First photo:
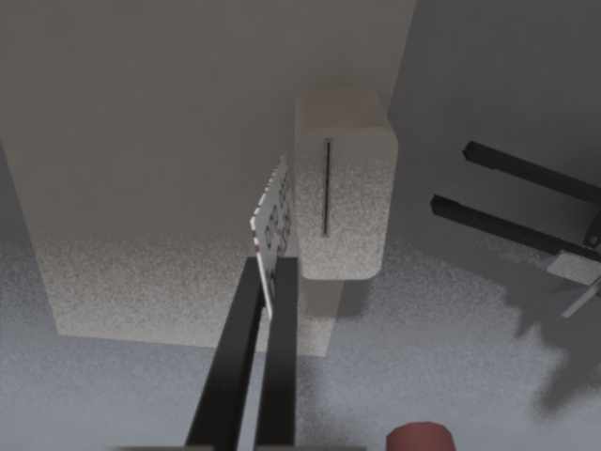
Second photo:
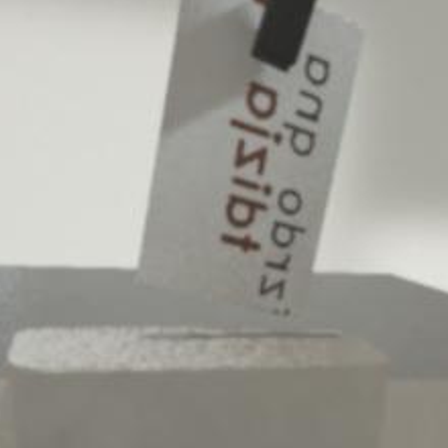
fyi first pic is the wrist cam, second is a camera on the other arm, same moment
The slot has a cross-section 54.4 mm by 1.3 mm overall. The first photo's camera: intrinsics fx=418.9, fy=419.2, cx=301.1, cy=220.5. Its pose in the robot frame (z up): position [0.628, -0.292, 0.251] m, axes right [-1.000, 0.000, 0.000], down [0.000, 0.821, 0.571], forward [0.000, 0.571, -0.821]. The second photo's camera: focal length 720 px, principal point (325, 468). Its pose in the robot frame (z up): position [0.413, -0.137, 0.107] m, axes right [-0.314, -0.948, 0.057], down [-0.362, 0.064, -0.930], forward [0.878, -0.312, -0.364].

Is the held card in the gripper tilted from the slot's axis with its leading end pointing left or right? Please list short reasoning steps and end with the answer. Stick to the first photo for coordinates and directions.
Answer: Leading end at (292, 203)
50 mm back along its center line: (280, 248)
If it were straight, that would be at (290, 269)
The difference has a component of 8.0 px left
At about 2.5 px/mm, that's 8.0 / 2.5 = 3.2 mm
Its tail end leans asin(3.2 / 50) = 4° that way, so its leading end points right
Answer: Right
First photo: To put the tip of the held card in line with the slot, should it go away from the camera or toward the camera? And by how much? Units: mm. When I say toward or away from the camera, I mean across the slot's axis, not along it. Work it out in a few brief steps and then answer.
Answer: The first photo: leading end at (292, 203), slot at (326, 191)
The second photo: leading end at (223, 302), slot at (247, 332)
Let g be the gap along the axis, d the offset away from the first photo's camera, and s the offset to the right in the first photo
s ≈ -17.7 mm
In the first photo it looks 4.1 mm out along the axis: 0.51 g + 0.85 d + 0.07 s = 4.1
In the second photo it looks 8.8 mm out along the axis: 0.98 g - 0.05 d - 0.18 s = 8.8
Solving: g = 5.9 mm, d = 2.8 mm
Answer: Toward, 2.8 mm
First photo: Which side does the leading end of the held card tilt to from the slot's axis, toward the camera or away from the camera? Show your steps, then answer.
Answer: If it were straight, the held card would be seen about 32° from end-on
It's seen about 21° from end-on
Its tail end leans 32 - 21 = 11° toward the camera, so its leading end points away from the camera
Answer: Away
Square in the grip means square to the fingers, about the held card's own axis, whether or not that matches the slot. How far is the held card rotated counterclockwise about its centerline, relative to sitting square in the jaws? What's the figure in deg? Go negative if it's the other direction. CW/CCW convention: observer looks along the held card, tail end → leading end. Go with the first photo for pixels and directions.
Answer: 8
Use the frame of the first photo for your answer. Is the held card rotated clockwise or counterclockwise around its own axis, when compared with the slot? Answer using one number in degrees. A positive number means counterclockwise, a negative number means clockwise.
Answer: 8
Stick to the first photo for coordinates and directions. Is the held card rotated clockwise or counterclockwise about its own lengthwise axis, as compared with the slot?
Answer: Counterclockwise
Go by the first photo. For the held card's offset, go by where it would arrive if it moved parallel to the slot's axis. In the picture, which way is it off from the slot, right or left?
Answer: left
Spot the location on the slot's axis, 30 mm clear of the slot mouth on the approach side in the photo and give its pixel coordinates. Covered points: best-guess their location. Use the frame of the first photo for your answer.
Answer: (330, 225)
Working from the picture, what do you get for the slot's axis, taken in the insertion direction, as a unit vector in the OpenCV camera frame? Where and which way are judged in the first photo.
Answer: [0.00, -0.57, 0.82]
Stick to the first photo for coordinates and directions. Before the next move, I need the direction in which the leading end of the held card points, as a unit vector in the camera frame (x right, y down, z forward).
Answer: [0.07, -0.39, 0.92]
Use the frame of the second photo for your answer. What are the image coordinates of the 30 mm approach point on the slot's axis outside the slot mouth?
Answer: (248, 222)
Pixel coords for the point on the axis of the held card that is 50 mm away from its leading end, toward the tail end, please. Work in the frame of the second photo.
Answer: (257, 128)
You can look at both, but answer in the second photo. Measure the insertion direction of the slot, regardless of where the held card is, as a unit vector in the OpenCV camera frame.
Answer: [-0.06, 0.93, 0.36]
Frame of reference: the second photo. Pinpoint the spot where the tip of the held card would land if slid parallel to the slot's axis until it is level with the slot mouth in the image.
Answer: (223, 321)
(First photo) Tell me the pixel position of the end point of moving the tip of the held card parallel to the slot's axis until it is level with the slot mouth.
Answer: (292, 197)
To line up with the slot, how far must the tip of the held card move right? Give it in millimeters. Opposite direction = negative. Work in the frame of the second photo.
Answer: 6.9
